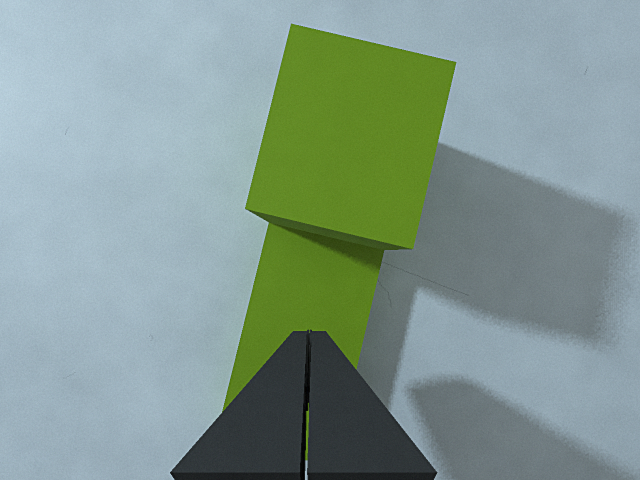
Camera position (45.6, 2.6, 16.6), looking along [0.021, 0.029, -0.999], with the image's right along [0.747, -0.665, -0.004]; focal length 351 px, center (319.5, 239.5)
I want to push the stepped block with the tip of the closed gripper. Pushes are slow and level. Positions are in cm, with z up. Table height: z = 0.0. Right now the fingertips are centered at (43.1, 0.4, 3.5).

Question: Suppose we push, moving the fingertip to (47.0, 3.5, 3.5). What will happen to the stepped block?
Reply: It slides along with almost no turn.
